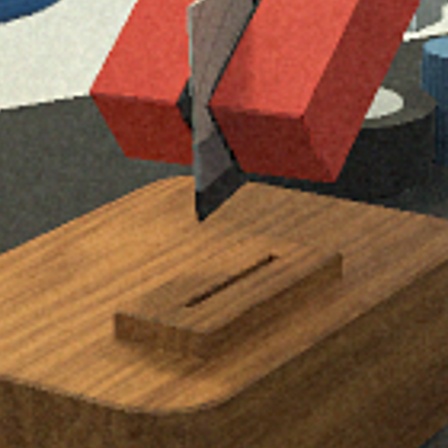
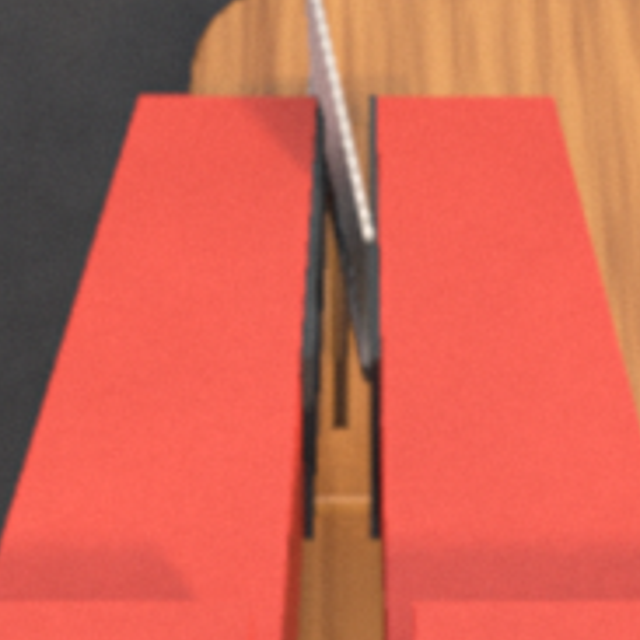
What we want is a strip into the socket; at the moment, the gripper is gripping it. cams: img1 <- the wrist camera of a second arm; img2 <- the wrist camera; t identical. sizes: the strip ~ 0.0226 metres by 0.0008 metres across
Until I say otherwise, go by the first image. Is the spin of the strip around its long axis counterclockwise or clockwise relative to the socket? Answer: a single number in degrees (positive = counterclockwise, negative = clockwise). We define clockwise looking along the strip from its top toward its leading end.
11.3
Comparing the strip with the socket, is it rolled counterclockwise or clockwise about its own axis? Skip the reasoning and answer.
Counterclockwise
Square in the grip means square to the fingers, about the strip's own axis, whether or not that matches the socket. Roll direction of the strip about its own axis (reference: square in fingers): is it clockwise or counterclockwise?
Counterclockwise
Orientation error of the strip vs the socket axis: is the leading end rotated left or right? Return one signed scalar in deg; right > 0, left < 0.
3.6
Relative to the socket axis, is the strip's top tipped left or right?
Left
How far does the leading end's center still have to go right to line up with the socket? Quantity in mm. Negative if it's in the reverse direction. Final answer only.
0.6
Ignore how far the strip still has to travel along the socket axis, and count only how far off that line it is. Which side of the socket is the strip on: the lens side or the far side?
the far side
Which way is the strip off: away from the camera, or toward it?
away
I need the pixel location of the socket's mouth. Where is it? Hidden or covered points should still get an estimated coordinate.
(231, 279)
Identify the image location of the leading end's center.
(229, 195)
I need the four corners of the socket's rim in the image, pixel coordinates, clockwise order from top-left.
(181, 304), (270, 254), (279, 256), (190, 306)
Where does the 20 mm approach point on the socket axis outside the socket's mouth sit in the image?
(234, 132)
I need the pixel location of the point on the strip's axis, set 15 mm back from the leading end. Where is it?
(224, 82)
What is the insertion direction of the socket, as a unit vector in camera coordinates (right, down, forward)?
[0.00, 0.89, 0.45]
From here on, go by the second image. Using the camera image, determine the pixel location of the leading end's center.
(341, 254)
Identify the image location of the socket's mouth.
(340, 299)
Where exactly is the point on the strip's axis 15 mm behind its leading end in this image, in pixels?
(338, 171)
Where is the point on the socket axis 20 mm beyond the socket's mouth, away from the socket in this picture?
(321, 205)
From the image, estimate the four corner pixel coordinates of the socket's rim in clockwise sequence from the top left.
(333, 182), (349, 182), (348, 426), (331, 427)
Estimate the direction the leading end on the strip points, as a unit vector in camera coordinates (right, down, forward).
[0.00, 0.48, 0.87]
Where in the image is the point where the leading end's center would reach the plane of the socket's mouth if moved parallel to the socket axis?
(350, 304)
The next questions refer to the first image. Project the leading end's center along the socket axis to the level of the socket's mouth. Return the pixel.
(227, 277)
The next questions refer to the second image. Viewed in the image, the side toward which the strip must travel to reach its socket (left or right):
Left
